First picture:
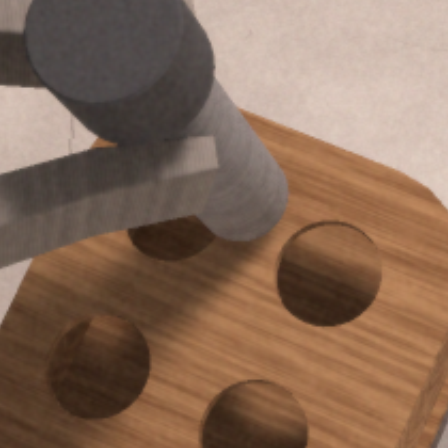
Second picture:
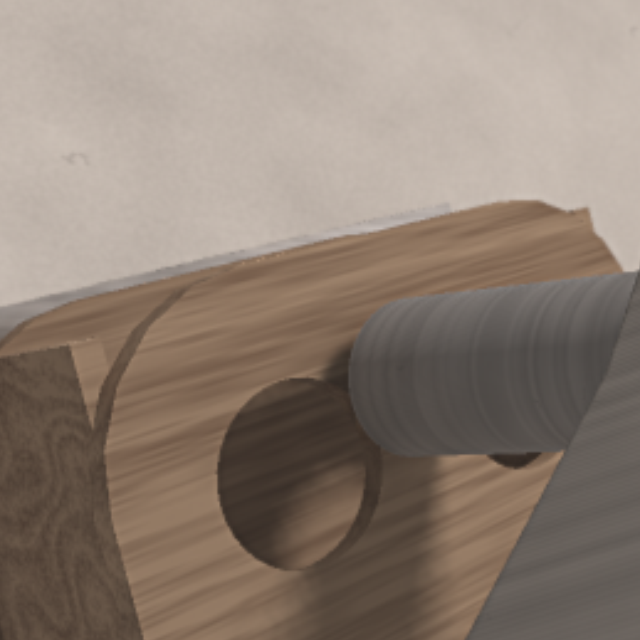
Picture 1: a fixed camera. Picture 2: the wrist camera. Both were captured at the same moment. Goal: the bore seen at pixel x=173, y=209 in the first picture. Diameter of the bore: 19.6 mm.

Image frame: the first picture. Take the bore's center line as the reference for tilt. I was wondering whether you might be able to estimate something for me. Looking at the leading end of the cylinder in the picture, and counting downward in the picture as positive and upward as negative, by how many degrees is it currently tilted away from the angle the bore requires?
-2.6°
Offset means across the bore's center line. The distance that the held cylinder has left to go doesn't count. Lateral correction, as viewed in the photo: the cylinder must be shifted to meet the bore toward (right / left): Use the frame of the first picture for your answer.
Left
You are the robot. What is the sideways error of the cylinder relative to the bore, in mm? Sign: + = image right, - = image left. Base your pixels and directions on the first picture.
+13.8 mm
